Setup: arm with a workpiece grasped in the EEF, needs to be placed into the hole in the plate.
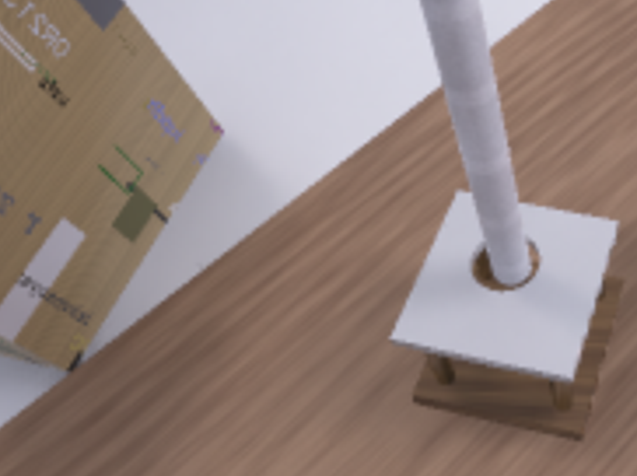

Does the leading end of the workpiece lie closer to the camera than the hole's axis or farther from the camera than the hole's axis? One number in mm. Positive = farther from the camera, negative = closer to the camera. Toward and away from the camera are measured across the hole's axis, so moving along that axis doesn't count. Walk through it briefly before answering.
Tip at [512, 268], hole at [505, 261]
Gap along the axis ≈ 2.8 mm
Pushed straight in, it lands at [513, 274]
Its miss has a component of 14.9 px closer to the camera
Scale that way ≈ 3.41 px/mm
Offset = 14.9 / 3.41 = 4.4 mm
=> -4.4
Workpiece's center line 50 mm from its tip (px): [479, 127]
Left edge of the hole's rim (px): [470, 269]
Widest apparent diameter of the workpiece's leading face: 38 px
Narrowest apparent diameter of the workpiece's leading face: 32 px
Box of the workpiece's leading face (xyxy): [493, 252, 531, 284]
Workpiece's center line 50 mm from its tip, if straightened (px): [479, 127]
